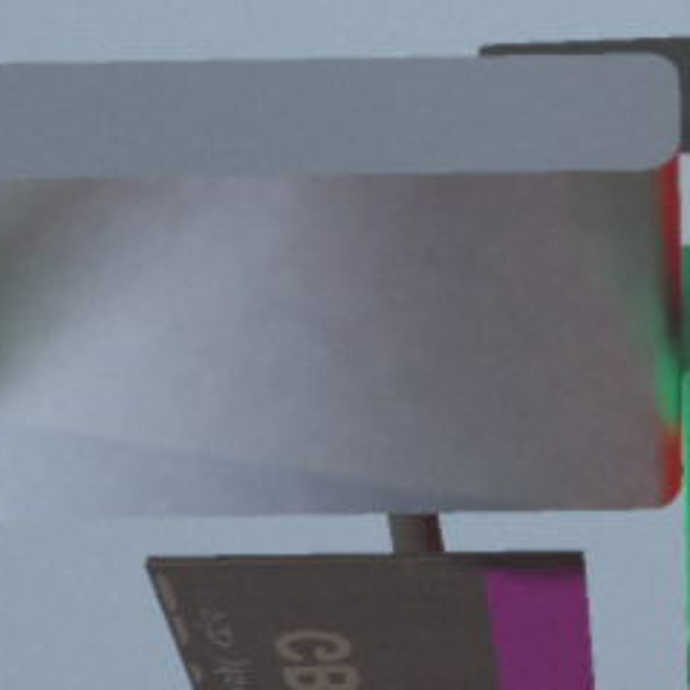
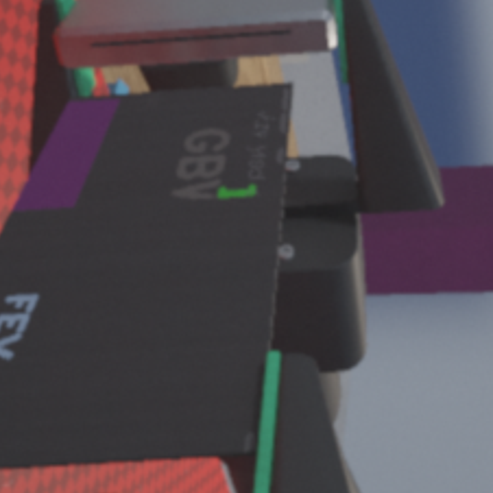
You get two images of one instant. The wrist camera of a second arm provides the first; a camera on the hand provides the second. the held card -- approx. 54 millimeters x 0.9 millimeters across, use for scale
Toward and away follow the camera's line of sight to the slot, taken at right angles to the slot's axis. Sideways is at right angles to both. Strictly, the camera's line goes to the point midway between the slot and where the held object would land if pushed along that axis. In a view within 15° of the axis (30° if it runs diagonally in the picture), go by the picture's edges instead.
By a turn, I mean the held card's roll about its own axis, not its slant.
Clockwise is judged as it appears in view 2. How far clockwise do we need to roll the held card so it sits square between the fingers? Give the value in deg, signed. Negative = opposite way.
5
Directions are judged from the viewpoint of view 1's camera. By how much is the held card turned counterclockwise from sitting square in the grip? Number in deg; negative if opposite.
-5
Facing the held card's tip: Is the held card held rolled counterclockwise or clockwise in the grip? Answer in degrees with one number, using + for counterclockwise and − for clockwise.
-5
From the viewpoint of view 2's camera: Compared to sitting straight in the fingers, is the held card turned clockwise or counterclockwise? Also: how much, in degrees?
5 degrees counterclockwise
